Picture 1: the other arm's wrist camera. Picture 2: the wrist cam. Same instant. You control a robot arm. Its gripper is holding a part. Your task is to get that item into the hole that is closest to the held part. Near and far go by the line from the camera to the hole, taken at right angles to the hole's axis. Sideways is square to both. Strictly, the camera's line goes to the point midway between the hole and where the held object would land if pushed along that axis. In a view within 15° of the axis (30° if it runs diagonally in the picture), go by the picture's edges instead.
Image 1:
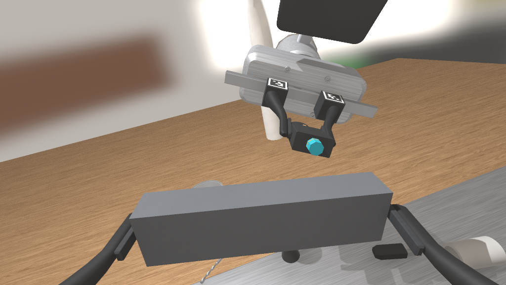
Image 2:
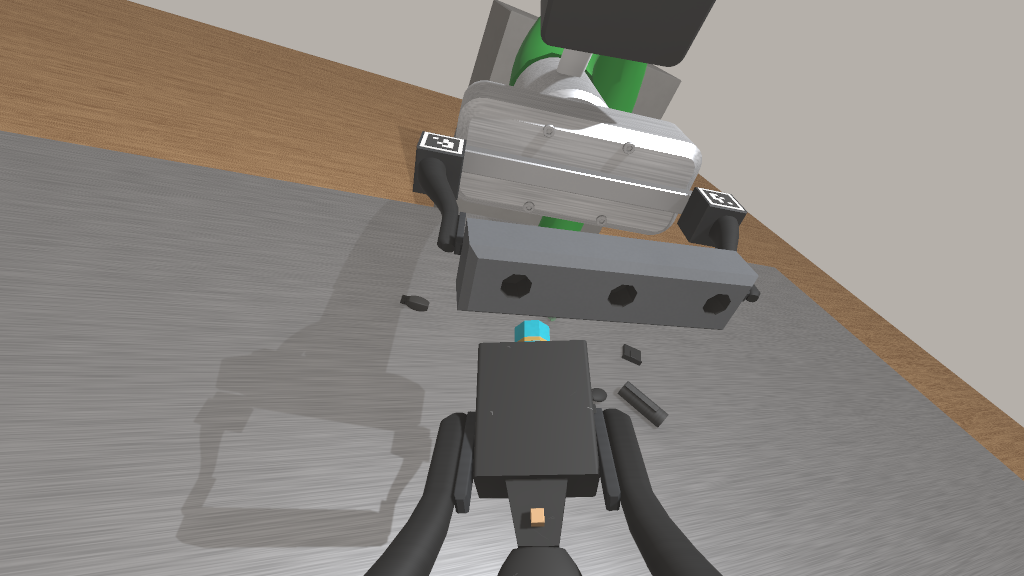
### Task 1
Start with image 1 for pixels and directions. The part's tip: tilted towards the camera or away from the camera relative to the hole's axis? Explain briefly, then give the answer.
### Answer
Tip at (316, 148)
50 mm back along its center line: (300, 127)
If it were straight, that would be at (293, 118)
The difference has a component of 11.3 px away from the camera
At about 1.24 px/mm, that's 11.3 / 1.24 = 9.1 mm
Its rear end leans asin(9.1 / 50) = 10° that way, so its tip points towards the camera
Answer: towards

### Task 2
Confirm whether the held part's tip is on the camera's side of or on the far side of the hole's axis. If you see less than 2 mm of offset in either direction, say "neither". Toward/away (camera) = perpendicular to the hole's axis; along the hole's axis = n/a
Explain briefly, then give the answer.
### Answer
Image 1: tip at (316, 148), hole at (331, 192)
Image 2: tip at (532, 330), hole at (516, 286)
Let g be the gap along the axis, d the offset away from image 1's camera, and s the offset to the right in image 1
s ≈ 6.0 mm
In image 1 it looks 22.3 mm out along the axis: 0.69 g - 0.72 d + 0.03 s = 22.3
In image 2 it looks 10.2 mm out along the axis: 0.64 g + 0.44 d - 0.63 s = 10.2
Solving: g = 25.9 mm, d = -5.9 mm
Answer: camera's side

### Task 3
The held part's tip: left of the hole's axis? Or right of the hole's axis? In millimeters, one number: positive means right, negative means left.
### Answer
+6.0
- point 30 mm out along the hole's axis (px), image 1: (309, 159)
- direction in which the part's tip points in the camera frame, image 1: [-0.03, 0.28, -0.96]
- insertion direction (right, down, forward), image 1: [0.09, 0.41, -0.91]
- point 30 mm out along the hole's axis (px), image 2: (534, 369)
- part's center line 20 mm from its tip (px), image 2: (534, 413)
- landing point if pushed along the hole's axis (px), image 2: (516, 262)
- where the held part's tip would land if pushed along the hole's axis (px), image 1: (337, 176)
